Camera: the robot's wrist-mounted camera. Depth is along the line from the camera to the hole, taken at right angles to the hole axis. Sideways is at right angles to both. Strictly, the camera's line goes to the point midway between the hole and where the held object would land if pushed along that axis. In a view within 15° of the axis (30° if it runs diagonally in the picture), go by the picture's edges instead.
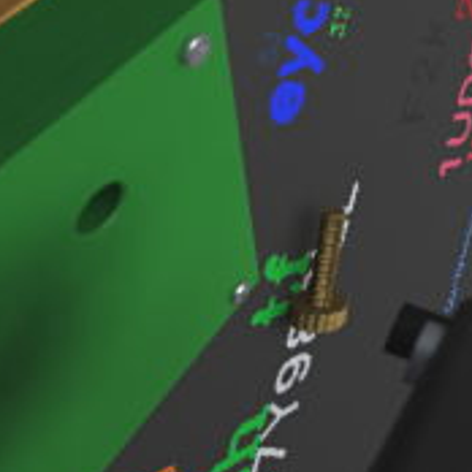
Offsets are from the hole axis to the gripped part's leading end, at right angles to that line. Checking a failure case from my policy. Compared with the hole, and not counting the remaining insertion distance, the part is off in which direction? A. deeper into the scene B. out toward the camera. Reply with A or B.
A
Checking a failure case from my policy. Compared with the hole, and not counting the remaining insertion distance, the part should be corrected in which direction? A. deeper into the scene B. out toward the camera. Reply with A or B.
B
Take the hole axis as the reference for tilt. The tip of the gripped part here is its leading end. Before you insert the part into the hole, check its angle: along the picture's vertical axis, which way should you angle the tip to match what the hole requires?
Up
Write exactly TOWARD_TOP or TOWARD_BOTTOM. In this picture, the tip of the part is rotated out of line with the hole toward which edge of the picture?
TOWARD_BOTTOM
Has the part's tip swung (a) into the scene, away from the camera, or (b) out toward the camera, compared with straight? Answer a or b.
b
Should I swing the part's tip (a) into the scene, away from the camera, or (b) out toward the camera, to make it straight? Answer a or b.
a
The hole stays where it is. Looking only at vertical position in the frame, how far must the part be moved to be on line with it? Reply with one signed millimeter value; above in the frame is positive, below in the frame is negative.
-1.7 mm
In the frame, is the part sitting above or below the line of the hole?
Above
